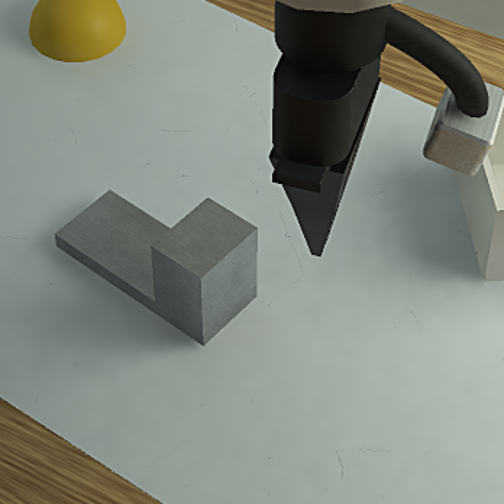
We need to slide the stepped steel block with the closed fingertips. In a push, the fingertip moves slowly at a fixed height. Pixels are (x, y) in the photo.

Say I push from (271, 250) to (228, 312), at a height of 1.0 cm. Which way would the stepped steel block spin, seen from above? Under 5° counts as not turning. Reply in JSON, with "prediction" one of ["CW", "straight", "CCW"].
{"prediction": "CW"}
